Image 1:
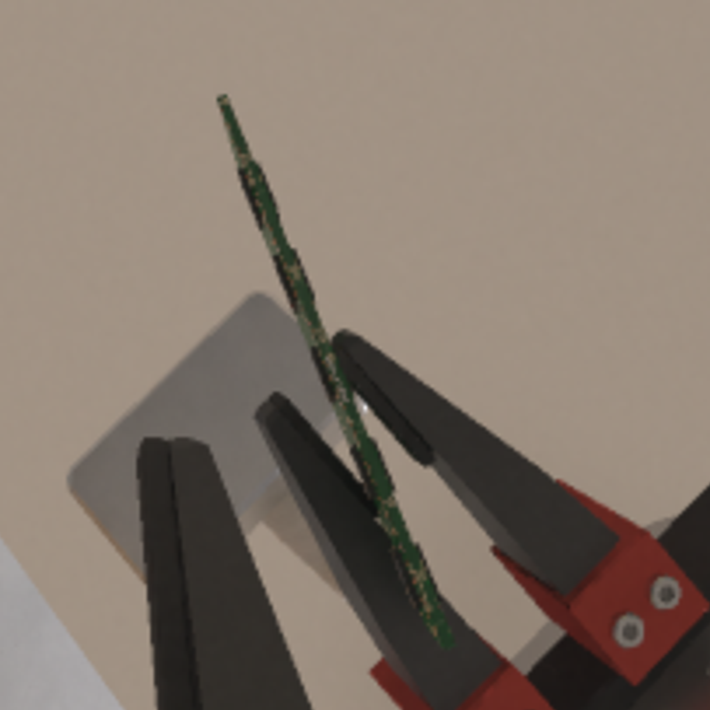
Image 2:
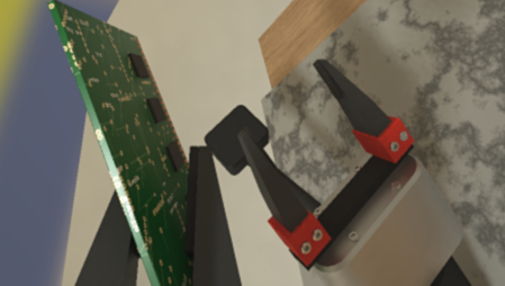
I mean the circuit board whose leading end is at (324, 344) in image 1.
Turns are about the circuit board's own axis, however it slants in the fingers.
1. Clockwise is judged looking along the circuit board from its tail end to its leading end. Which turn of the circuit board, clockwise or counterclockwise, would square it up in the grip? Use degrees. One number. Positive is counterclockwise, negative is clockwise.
-23

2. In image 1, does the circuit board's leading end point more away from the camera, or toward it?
toward

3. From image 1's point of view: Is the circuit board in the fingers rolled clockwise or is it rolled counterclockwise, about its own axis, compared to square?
clockwise

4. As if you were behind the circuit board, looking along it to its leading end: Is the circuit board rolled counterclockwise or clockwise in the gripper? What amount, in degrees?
counterclockwise, 23°
